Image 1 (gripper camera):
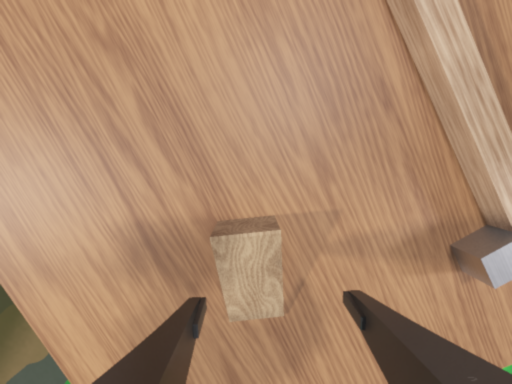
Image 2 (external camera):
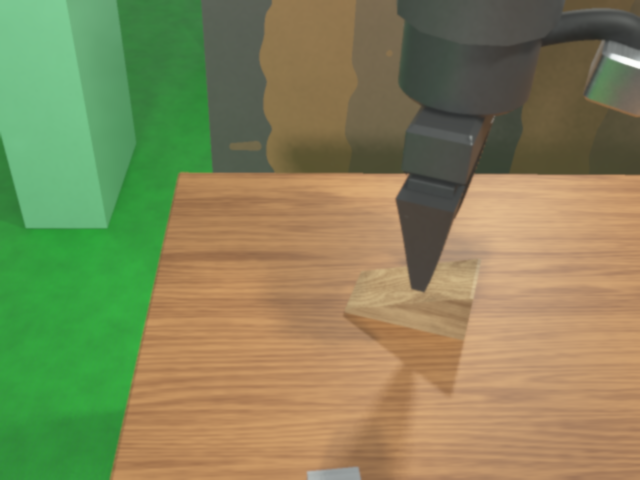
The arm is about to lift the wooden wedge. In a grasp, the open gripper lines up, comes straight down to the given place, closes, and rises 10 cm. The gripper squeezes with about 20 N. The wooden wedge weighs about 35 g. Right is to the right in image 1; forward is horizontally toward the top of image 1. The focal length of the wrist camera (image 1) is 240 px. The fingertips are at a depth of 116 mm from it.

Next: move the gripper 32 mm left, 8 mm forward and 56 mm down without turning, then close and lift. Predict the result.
A finger hits the wooden wedge on the way in.

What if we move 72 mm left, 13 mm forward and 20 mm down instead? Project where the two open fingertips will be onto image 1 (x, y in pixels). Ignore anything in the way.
(79, 261) and (201, 256)

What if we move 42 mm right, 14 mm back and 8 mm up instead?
(296, 339) and (436, 333)

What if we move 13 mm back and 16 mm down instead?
(212, 305) and (329, 300)

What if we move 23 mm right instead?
(254, 301) and (389, 295)
